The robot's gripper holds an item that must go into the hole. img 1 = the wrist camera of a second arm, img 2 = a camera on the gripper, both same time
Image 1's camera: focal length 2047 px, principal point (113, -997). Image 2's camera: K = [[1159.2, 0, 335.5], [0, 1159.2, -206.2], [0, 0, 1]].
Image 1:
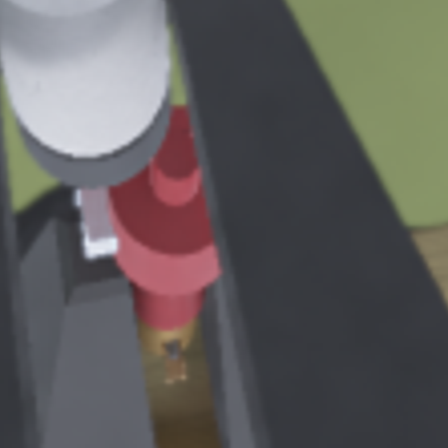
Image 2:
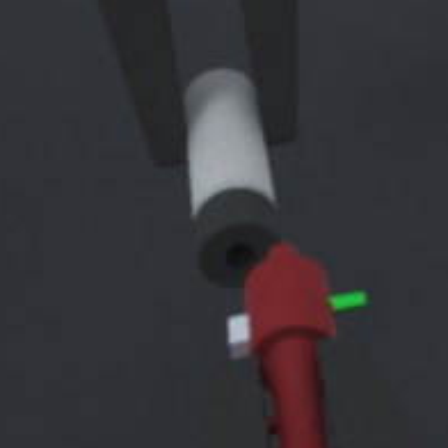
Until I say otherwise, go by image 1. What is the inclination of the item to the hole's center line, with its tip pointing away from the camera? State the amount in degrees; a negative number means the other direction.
0

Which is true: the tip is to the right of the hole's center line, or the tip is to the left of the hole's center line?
right

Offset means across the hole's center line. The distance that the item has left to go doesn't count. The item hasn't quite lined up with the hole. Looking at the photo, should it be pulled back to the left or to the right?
It should be pulled back to the left.

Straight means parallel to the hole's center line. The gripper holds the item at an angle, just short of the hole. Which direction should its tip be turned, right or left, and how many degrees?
Left, 3 degrees
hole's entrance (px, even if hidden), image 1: (93, 103)
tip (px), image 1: (177, 154)
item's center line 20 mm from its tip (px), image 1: (170, 232)
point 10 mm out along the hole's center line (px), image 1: (100, 145)
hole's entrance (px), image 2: (240, 256)
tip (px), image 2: (282, 254)
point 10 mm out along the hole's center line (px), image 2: (247, 313)
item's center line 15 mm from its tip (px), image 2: (292, 347)
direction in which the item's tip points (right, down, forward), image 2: [-0.12, -0.35, 0.93]
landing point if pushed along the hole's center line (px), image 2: (278, 228)
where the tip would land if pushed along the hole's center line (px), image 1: (175, 135)

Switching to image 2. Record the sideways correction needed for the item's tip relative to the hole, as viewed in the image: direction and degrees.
Left, 3°

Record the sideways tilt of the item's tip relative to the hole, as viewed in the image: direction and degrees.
Right, 3°

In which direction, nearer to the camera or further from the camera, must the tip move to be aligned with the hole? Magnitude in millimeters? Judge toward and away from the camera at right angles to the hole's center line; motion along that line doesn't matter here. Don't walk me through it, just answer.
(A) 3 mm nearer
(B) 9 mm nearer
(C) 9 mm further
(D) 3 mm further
D
